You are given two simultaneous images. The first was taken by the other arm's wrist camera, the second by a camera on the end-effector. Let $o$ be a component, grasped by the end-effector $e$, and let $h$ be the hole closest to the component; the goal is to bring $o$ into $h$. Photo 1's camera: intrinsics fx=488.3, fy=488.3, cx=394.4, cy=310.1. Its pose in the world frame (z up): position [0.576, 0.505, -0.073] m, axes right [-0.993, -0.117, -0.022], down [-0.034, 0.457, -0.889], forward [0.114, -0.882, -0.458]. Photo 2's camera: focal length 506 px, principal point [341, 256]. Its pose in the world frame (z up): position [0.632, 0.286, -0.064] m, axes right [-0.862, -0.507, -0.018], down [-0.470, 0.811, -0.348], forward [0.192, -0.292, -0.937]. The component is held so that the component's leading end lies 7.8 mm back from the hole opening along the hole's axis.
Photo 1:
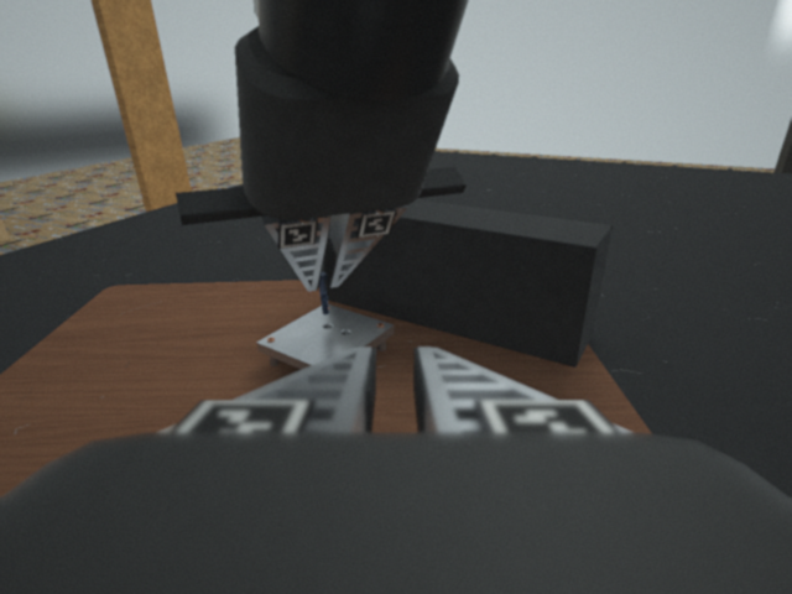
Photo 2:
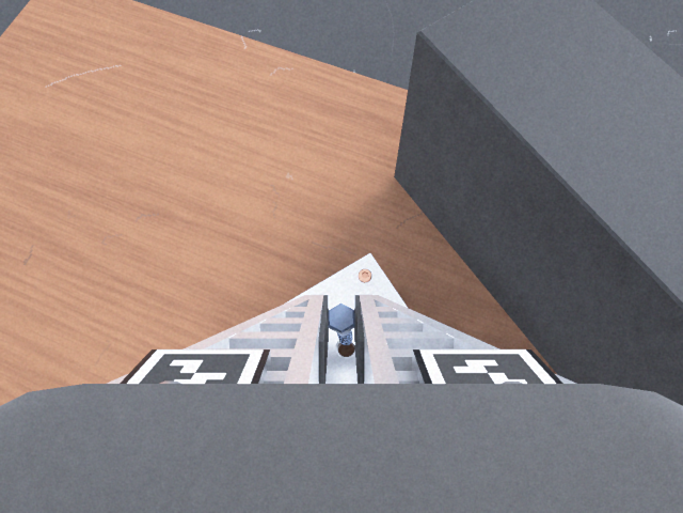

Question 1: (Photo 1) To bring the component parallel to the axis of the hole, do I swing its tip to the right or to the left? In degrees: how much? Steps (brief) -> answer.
Tip at [325, 313]
20 mm back along its center line: [321, 281]
If it were straight, that would be at [322, 281]
The difference has a component of 1.2 px to the left
At about 1.81 px/mm, that's 1.2 / 1.81 = 0.7 mm
Its top leans asin(0.7 / 20) = 2° that way, so its tip points to the right
So: Left, 2°
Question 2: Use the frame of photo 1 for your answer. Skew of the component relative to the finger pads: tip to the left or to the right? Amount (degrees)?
Right, 3°
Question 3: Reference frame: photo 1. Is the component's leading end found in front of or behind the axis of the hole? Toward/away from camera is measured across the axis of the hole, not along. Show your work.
Tip at [325, 313], hole at [327, 326]
Gap along the axis ≈ 7.8 mm
Pushed straight in, it lands at [327, 325]
Its miss has a component of 0.9 px away from the viewer
Scale that way ≈ 0.82 px/mm
Offset = 0.9 / 0.82 = 1.1 mm
So: Behind
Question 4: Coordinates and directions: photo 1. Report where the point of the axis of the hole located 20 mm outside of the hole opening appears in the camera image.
[324, 295]
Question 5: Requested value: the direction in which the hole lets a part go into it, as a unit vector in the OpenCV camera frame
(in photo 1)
[0.02, 0.89, 0.46]
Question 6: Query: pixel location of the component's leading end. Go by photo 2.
[346, 338]
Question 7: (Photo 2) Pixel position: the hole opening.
[346, 347]
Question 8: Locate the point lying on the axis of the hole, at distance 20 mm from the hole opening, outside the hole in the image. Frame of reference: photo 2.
[345, 333]
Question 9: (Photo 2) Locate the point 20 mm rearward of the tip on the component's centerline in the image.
[342, 322]
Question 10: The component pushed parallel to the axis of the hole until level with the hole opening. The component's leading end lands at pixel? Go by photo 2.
[346, 343]
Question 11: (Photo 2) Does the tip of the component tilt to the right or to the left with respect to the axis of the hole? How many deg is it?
Right, 2°
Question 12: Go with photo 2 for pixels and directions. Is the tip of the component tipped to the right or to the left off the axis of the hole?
Right
